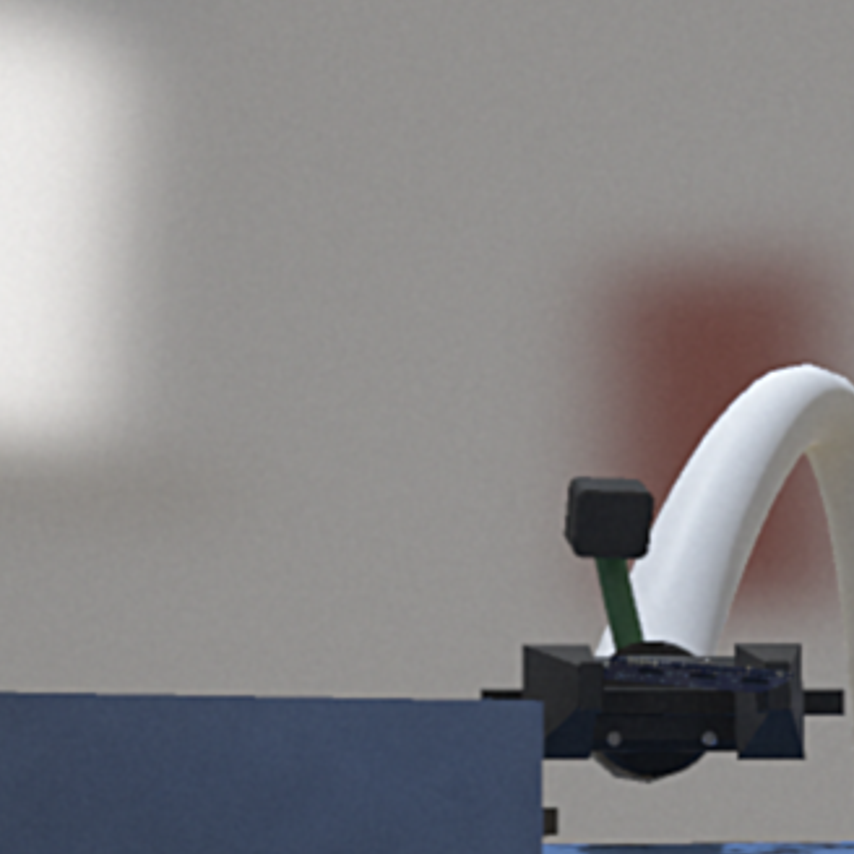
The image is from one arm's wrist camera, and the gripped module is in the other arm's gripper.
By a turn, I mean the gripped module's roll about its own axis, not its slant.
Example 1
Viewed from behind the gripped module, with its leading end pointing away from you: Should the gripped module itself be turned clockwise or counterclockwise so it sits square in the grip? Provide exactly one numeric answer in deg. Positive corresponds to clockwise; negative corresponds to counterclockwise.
5
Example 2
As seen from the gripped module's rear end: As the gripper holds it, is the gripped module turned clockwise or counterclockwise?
counterclockwise
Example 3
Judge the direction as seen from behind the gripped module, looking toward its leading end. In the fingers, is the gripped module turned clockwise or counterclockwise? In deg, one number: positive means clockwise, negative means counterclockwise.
-5
